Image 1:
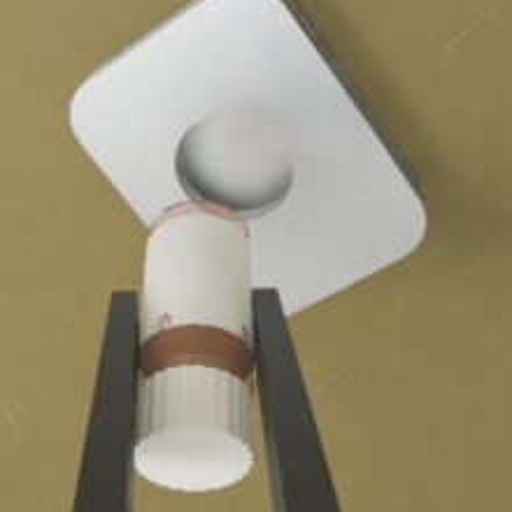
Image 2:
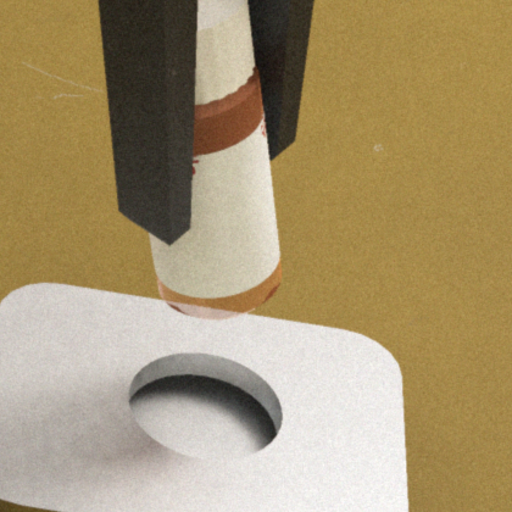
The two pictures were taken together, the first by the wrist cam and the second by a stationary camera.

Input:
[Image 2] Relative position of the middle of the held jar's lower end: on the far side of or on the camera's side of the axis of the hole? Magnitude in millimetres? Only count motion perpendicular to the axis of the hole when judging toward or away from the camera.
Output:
Far side, 5 mm
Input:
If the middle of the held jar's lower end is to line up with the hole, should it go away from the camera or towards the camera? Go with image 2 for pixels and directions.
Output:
Towards
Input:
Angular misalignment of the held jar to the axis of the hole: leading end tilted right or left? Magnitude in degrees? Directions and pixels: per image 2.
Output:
Right, 16°
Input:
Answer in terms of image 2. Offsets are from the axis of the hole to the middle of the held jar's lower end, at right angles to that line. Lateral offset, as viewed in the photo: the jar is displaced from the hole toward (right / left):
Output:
Left
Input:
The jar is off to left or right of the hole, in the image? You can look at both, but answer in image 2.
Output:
Left
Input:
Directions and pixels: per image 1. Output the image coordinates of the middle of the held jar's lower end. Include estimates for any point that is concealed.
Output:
[199, 231]
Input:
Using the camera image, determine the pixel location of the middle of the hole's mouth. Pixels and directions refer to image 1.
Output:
[233, 168]
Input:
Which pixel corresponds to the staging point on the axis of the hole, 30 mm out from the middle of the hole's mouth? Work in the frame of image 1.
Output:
[207, 236]
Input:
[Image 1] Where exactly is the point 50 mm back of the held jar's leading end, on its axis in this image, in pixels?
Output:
[193, 440]
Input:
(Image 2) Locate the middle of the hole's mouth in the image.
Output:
[205, 404]
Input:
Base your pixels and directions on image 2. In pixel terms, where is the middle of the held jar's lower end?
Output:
[221, 288]
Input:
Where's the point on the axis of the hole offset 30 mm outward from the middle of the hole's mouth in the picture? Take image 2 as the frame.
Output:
[237, 268]
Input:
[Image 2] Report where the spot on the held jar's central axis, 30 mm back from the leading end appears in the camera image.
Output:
[199, 137]
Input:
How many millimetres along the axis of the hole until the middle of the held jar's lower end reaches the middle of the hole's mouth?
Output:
21 mm
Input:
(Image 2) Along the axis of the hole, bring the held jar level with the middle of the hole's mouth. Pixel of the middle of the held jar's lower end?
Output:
[199, 383]
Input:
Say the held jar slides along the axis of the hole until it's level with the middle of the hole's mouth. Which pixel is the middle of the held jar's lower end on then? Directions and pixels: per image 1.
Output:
[218, 183]
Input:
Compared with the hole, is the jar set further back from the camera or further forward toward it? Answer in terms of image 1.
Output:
Further back
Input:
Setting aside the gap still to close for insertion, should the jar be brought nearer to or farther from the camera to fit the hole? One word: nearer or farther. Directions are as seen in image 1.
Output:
nearer
